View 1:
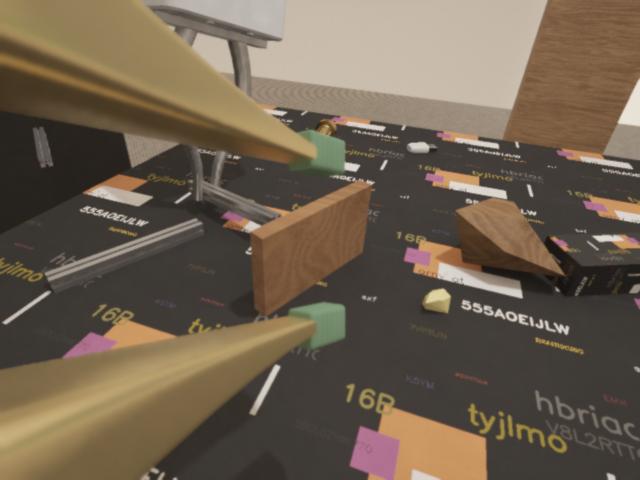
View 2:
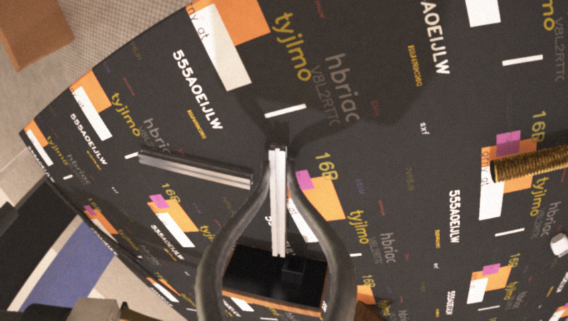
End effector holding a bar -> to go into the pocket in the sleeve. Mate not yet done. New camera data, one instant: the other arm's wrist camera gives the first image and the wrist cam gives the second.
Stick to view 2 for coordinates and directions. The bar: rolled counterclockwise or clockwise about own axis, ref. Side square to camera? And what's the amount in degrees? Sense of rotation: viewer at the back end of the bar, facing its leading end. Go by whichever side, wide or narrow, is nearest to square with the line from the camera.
Clockwise, 10 degrees
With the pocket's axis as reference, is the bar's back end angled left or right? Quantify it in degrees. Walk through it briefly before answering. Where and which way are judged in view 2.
Leading end at (279, 251)
50 mm back along its center line: (279, 208)
If it were straight, that would be at (280, 212)
The difference has a component of 1.4 px left
At about 1.4 px/mm, that's 1.4 / 1.4 = 1.0 mm
Its back end leans asin(1.0 / 50) = 1° that way, so its leading end points right
=> Left, 1 degree
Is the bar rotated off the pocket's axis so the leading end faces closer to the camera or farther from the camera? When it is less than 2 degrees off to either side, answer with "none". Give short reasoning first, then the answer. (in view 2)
If it were straight, the bar would be seen about 35° from end-on
It's seen about 39° from end-on
Its back end leans 39 - 35 = 4° farther from the camera, so its leading end points closer to the camera
=> Closer
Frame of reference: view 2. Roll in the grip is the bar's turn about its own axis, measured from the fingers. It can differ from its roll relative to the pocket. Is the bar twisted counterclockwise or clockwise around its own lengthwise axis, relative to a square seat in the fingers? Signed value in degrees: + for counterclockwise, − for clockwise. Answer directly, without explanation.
-9
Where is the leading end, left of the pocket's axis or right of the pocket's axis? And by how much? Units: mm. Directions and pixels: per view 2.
Left, 12.5 mm
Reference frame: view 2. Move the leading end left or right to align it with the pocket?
Right
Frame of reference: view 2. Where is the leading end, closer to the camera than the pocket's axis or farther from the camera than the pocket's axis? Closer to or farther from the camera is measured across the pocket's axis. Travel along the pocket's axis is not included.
Farther
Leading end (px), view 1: (276, 222)
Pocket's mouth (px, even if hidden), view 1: (299, 218)
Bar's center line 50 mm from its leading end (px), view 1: (231, 202)
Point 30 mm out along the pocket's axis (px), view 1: (271, 203)
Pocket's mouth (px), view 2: (294, 263)
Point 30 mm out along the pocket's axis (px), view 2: (295, 242)
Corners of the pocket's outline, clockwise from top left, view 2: (289, 257), (301, 259), (298, 269), (286, 267)
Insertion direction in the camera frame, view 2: [-0.02, 0.79, 0.62]
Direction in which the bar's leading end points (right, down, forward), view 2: [0.00, 0.83, 0.55]
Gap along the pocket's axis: 9.8 mm
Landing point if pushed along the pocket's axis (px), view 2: (279, 258)
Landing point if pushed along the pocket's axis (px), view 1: (286, 227)
